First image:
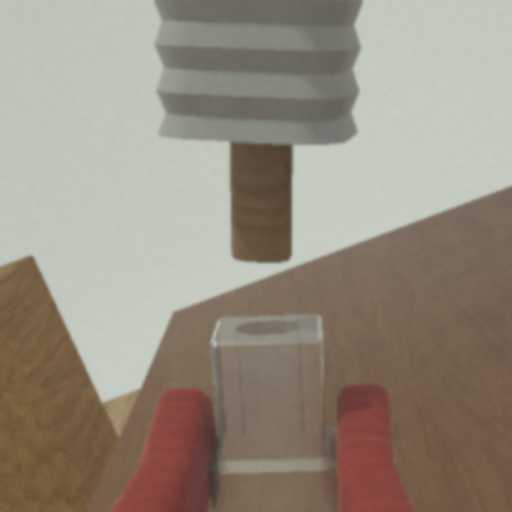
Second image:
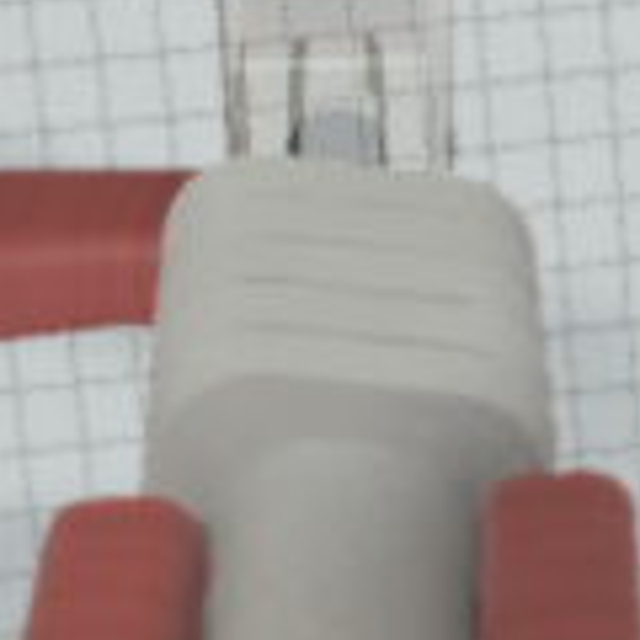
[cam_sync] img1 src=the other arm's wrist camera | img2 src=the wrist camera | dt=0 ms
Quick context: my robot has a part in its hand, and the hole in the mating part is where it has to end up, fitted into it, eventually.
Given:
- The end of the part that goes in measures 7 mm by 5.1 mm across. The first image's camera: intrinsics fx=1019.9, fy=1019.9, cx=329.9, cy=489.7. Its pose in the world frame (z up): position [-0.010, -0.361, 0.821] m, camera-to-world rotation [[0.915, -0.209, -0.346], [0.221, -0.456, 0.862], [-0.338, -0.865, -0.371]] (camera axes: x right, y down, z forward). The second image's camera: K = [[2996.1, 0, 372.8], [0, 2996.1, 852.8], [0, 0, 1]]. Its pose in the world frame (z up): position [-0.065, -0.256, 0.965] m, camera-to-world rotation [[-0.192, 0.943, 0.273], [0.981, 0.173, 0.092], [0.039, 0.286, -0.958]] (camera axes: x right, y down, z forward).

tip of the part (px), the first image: (261, 258)
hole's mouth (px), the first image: (267, 327)
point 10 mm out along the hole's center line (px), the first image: (262, 242)
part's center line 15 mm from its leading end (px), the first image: (261, 120)
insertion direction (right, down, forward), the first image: [0.03, 0.90, 0.43]
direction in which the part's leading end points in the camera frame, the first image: [-0.03, 0.90, 0.43]
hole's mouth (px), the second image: (337, 172)
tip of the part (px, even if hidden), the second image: (336, 228)
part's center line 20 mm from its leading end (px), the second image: (337, 416)
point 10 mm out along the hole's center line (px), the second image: (337, 245)
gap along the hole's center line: 8.3 mm
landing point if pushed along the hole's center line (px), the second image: (336, 168)
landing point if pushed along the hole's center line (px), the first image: (265, 327)
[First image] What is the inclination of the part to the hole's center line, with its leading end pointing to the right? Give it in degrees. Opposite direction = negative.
-3
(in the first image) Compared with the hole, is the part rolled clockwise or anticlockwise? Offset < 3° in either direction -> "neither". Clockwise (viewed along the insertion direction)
clockwise
